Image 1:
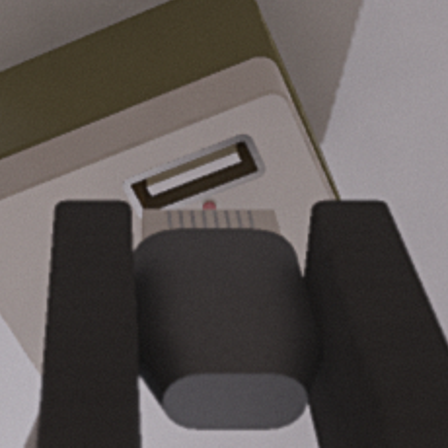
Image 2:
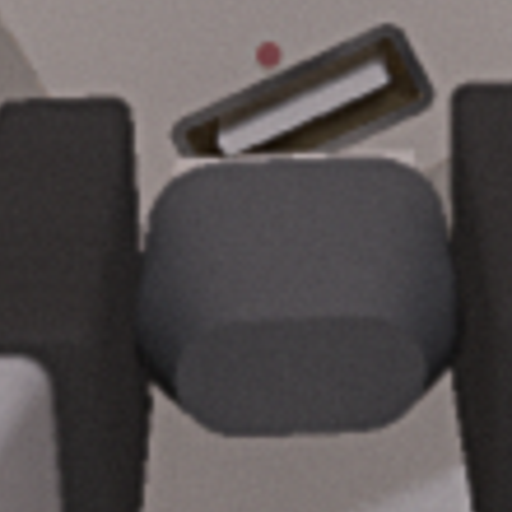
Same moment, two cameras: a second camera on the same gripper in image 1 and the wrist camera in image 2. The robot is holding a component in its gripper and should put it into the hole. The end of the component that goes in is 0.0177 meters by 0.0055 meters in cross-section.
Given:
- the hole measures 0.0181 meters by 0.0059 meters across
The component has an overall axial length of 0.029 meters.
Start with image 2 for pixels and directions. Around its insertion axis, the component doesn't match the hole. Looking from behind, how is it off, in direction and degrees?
Clockwise by 25°
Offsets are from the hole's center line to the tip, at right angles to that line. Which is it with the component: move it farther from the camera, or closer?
Move it closer to the camera, 0.8 mm.
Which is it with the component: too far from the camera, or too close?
Too far from the camera, 0.8 mm.
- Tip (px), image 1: x=207, y=225
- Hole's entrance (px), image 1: x=194, y=177
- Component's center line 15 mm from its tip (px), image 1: x=220, y=307
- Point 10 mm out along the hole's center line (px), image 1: x=201, y=221
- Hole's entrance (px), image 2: x=302, y=115
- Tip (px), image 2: x=295, y=187
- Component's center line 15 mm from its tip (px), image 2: x=298, y=278
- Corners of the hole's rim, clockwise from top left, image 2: x=182, y=132, x=390, y=34, x=423, y=98, x=217, y=193
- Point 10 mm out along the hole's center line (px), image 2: x=302, y=167
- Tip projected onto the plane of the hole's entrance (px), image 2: x=296, y=125
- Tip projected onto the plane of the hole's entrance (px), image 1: x=198, y=172
